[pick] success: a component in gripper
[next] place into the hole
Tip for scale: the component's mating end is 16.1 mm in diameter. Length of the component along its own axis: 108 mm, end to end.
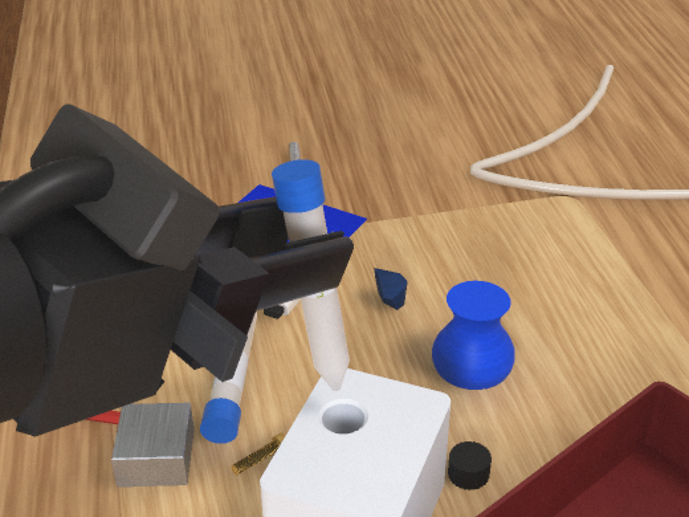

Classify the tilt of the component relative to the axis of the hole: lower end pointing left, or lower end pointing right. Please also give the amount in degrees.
right, 7.9°
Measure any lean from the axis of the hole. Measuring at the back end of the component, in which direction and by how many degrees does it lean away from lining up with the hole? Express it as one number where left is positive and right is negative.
+7.9°
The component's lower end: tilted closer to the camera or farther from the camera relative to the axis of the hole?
closer
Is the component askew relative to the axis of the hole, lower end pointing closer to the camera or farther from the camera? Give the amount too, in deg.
closer, 6.5°
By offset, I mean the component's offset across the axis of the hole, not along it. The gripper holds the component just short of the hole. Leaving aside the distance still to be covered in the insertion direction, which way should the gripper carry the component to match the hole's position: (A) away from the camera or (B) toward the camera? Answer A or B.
B
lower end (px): [336, 388]
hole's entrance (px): [343, 416]
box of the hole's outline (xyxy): [321, 401, 364, 431]
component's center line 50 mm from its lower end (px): [318, 294]
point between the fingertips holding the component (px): [312, 240]
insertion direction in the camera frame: [-0.03, 0.78, 0.63]
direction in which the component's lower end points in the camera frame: [0.12, 0.83, 0.54]
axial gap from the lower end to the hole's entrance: 15 mm
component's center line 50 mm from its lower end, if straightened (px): [335, 301]
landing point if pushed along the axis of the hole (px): [336, 412]
